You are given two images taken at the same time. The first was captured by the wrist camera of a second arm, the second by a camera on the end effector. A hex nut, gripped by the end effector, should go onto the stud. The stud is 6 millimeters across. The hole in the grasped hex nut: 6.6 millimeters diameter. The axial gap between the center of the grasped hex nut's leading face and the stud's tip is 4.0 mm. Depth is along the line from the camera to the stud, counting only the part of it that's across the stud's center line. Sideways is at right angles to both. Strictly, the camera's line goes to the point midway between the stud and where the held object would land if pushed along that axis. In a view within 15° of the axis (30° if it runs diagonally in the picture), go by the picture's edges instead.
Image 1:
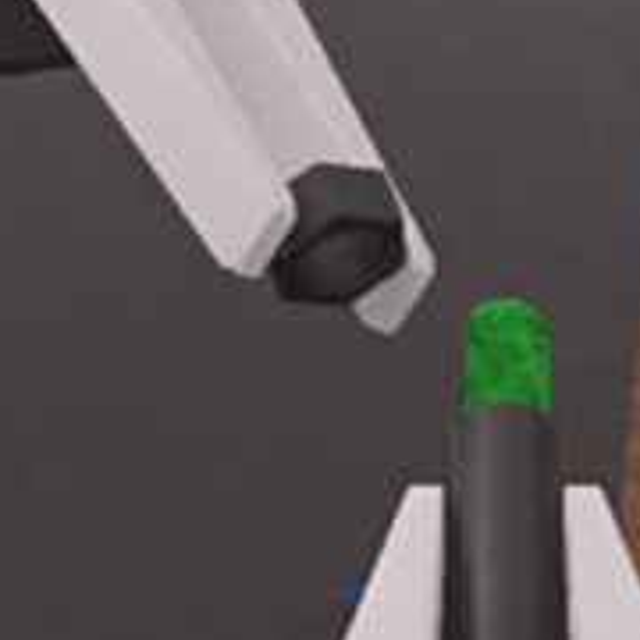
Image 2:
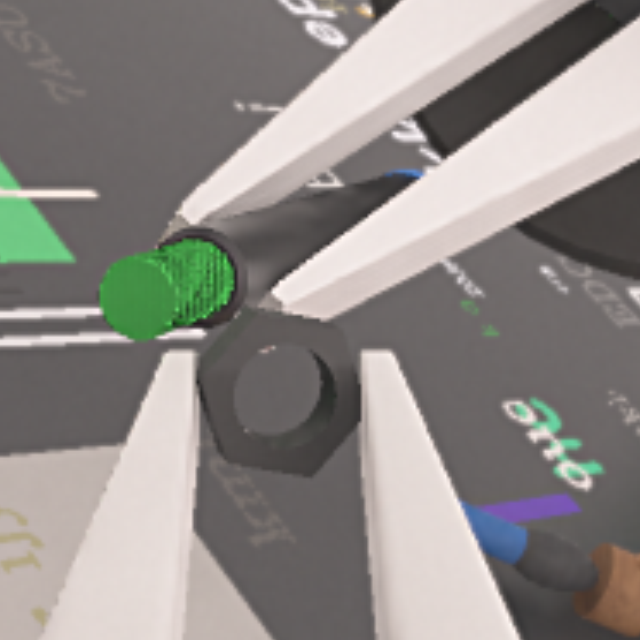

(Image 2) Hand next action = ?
Swing the hex nut's rear end 10° toward the top of the picture and 25° away from the viewer, pivoting on its leading end. Move the hex nut 9 mm toward the top of the picture and 8 mm away from the viewer. Then push it straight on.
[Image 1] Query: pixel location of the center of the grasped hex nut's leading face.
(343, 263)
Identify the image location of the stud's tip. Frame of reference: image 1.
(504, 331)
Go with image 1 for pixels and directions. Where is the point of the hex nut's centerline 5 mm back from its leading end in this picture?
(322, 212)
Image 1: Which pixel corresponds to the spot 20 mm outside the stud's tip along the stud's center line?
(504, 182)
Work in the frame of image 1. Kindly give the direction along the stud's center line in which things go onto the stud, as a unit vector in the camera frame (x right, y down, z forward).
[0.00, 0.61, -0.79]
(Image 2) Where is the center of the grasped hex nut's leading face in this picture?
(271, 384)
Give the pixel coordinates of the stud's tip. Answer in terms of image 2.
(136, 299)
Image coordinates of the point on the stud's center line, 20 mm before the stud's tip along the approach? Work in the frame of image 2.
(15, 340)
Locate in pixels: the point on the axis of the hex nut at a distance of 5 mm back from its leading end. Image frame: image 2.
(285, 396)
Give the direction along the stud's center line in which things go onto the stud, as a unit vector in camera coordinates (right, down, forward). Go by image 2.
[0.27, -0.11, 0.96]
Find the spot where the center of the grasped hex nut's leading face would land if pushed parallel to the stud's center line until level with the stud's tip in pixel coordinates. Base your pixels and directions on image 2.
(289, 374)
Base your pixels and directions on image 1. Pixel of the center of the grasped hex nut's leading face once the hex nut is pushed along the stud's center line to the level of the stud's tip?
(340, 295)
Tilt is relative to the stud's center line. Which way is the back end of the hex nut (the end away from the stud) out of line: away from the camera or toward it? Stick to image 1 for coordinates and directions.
Toward it
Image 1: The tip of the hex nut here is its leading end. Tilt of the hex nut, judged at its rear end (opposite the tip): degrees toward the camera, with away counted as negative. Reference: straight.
17°
